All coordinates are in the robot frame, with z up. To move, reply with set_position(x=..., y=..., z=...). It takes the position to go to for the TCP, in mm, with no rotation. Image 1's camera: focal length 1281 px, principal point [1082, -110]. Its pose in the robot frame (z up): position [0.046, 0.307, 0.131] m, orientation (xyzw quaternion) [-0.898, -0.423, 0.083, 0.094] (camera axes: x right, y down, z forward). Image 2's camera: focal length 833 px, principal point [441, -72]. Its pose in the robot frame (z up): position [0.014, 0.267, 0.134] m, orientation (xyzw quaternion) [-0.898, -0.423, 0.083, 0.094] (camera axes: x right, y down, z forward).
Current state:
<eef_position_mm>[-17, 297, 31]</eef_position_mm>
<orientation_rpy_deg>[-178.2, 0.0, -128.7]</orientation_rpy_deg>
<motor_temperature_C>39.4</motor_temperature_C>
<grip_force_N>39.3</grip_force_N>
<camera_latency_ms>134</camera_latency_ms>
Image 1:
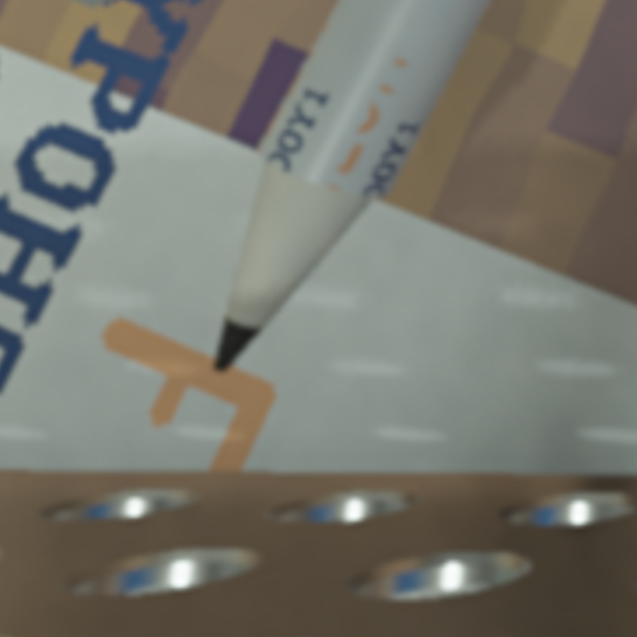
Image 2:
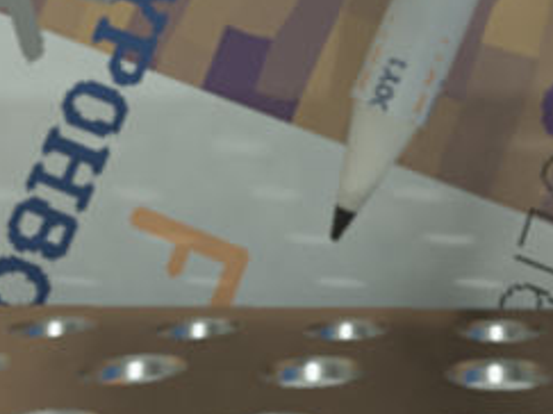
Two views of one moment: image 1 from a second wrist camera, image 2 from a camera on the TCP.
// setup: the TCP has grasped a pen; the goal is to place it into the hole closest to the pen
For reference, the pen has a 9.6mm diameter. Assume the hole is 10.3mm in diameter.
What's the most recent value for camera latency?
134 ms
